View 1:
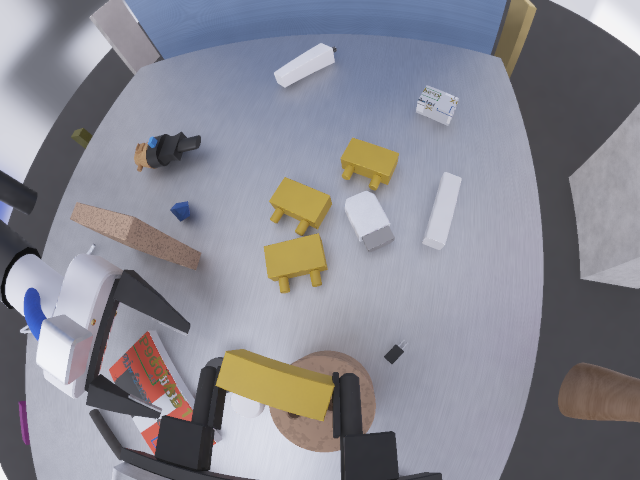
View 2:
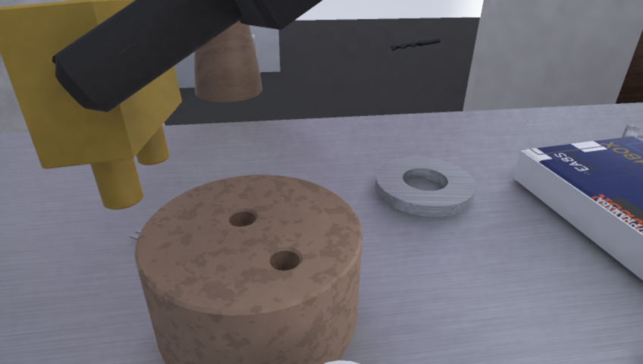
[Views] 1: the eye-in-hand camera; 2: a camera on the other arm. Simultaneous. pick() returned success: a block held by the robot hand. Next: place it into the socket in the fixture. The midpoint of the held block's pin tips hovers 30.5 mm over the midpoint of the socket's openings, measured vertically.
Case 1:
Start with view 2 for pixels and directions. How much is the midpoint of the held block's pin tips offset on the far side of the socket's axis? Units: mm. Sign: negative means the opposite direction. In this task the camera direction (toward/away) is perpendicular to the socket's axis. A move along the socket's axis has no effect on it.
-11.1
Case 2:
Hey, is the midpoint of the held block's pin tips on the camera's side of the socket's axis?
Yes
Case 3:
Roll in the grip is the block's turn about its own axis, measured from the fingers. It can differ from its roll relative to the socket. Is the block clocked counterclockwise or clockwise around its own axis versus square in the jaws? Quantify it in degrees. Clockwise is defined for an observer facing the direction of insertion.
Clockwise, 16°
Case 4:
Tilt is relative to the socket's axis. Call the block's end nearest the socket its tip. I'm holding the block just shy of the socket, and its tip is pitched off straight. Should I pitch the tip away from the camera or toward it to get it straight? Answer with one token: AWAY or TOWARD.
AWAY
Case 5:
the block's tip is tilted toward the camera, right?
yes
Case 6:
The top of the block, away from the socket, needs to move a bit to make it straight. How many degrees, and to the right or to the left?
3° to the right
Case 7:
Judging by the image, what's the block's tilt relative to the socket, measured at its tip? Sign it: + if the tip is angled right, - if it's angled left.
3°
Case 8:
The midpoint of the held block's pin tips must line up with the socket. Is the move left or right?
Right
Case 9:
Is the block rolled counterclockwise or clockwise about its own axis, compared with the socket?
Clockwise
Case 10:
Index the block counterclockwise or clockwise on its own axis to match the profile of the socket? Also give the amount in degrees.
Counterclockwise, 31°
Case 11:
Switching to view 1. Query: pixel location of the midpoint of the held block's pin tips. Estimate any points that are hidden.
(285, 374)
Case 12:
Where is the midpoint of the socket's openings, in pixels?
(312, 409)
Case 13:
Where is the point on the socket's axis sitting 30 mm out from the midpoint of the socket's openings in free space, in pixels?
(302, 426)
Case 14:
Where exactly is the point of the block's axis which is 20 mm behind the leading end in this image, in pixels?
(279, 380)
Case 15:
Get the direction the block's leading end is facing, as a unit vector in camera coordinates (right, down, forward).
[0.00, 0.37, 0.93]
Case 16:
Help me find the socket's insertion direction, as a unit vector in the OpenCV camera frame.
[0.16, 0.32, 0.93]
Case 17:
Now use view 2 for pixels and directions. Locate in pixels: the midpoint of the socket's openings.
(262, 236)
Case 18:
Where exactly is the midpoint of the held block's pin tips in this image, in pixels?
(141, 179)
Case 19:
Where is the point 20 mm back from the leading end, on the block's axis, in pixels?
(117, 91)
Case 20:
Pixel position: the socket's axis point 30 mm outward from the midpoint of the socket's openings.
(255, 145)
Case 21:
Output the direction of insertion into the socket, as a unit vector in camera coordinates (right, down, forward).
[-0.01, 0.86, 0.51]
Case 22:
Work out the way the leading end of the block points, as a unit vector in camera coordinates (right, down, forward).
[0.09, 0.91, 0.40]
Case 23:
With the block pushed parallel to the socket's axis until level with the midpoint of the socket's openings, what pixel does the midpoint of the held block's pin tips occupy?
(164, 279)
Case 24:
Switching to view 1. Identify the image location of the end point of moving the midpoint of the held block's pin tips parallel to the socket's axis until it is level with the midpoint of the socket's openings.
(298, 366)
